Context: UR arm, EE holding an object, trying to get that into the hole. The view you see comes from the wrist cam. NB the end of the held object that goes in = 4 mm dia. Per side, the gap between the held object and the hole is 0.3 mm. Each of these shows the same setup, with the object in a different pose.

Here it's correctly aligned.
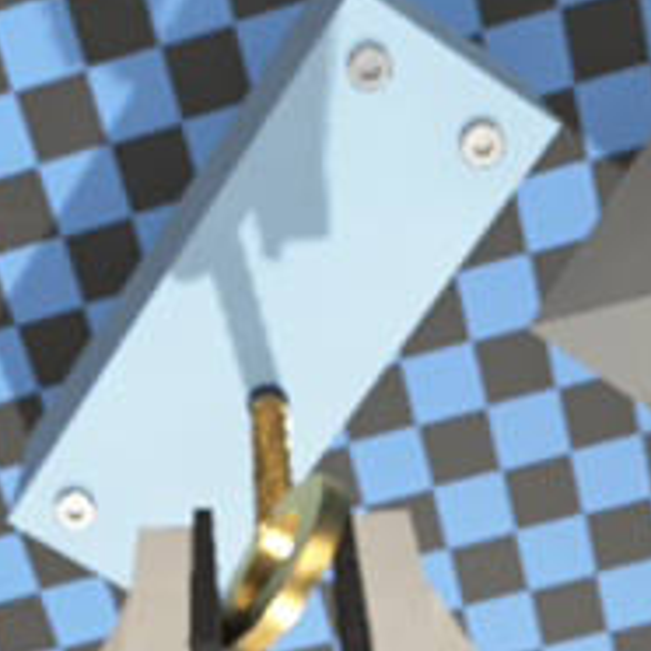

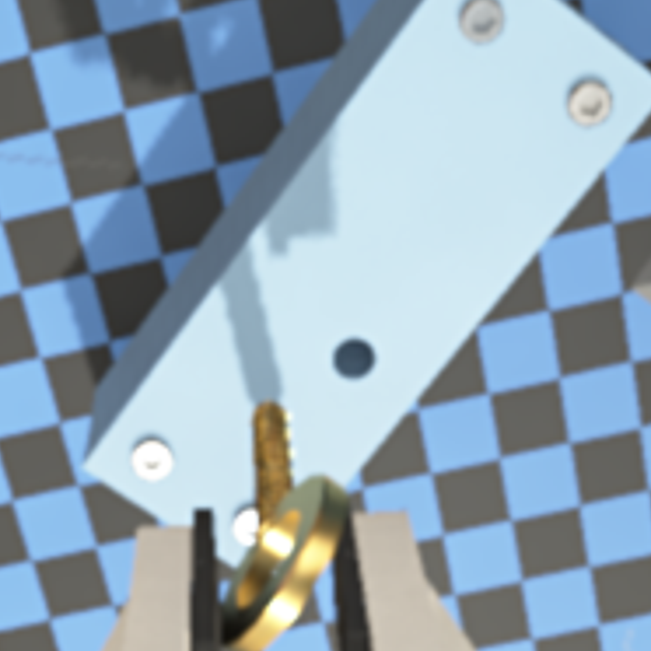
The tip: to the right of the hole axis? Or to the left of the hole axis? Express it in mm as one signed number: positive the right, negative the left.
-9.5

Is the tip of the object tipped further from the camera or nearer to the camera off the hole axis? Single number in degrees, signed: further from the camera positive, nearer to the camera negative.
1

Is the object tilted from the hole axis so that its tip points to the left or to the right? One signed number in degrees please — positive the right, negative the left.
0

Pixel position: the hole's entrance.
(353, 359)

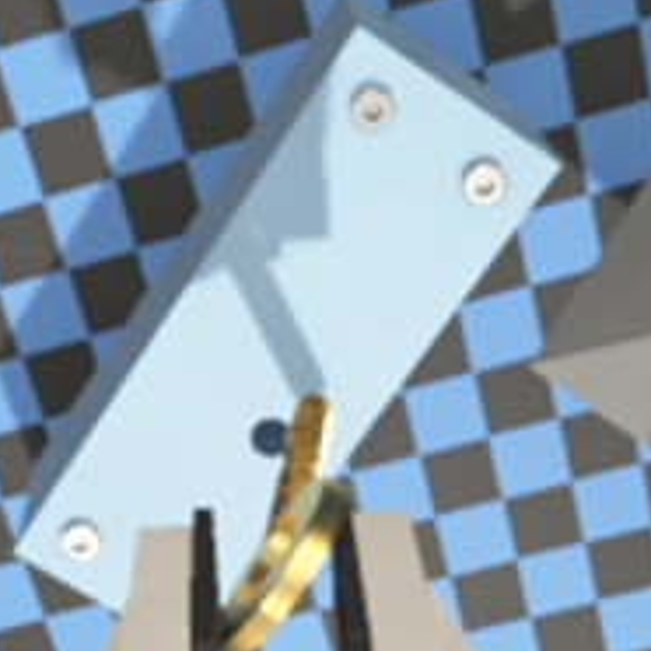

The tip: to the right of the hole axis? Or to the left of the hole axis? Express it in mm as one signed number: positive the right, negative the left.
4.7

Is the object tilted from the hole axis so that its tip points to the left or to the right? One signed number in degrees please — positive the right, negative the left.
7

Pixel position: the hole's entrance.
(271, 437)

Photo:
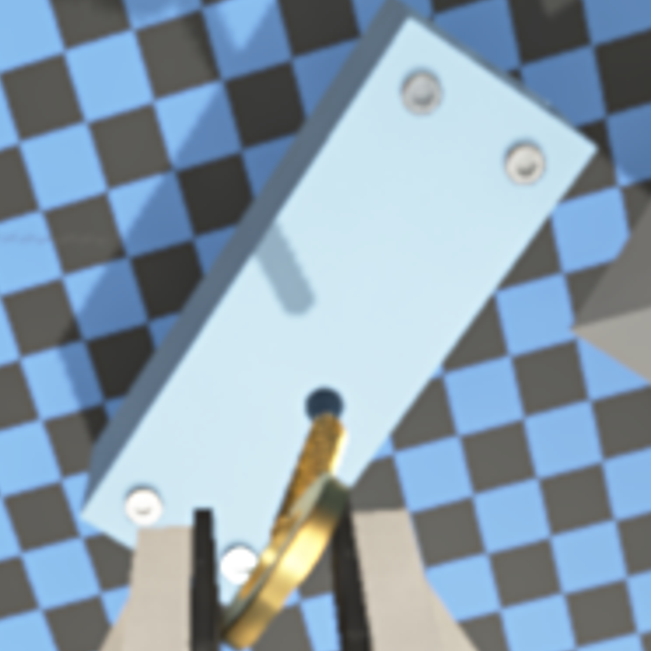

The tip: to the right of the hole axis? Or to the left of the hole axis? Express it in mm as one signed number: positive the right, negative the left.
0.0

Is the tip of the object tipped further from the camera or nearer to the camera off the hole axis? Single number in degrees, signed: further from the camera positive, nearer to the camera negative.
3

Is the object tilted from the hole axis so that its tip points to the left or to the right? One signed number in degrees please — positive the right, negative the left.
9

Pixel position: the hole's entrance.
(324, 406)

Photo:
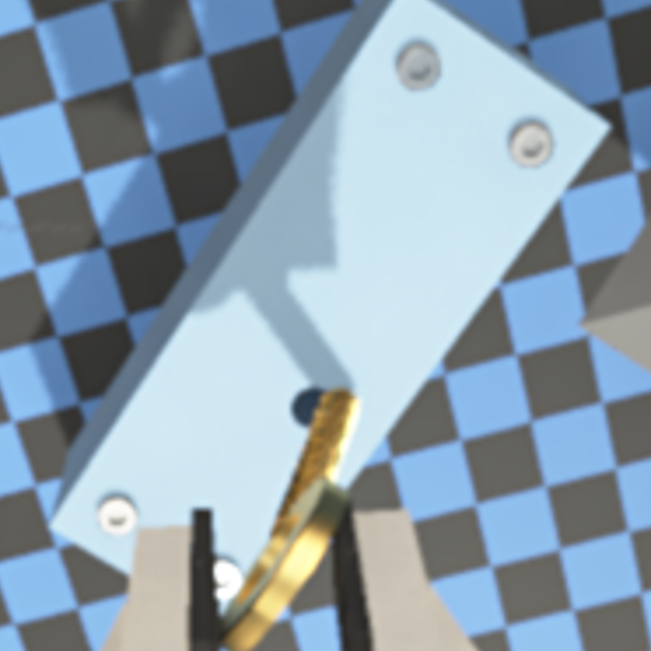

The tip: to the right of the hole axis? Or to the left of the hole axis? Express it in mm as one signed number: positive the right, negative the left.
2.9

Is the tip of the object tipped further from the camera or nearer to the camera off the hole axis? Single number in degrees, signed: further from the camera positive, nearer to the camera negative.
-3

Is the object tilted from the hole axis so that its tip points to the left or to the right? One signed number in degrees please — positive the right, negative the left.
11

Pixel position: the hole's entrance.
(312, 408)

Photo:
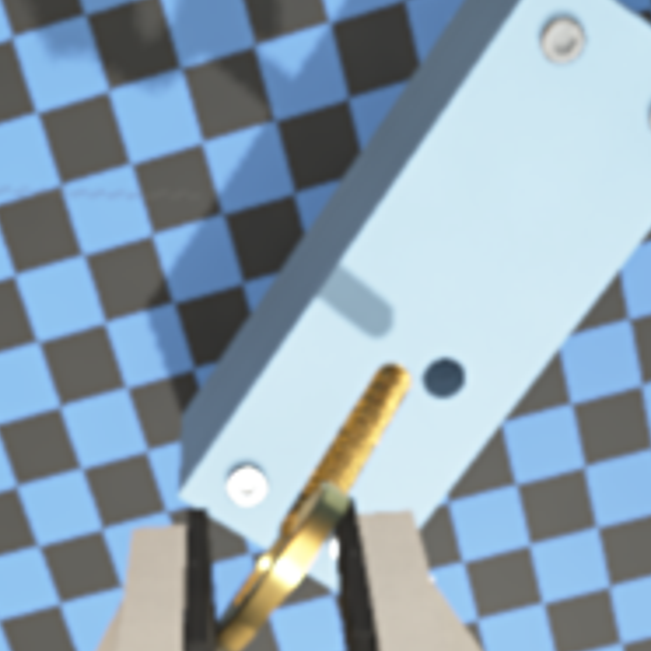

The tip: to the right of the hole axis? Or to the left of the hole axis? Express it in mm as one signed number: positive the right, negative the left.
-4.9

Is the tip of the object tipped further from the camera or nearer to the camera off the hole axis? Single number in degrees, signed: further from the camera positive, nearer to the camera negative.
-1

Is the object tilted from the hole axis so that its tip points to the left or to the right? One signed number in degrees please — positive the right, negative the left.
21

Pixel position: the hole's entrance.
(444, 378)

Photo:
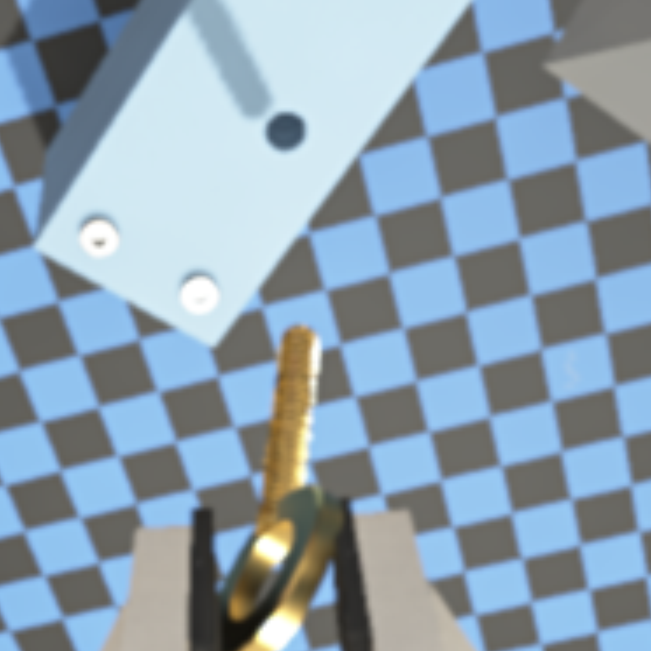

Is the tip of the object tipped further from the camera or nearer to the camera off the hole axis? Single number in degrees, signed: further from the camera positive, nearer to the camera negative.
-2

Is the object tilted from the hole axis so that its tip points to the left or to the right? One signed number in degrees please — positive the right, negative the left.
6

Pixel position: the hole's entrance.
(285, 131)
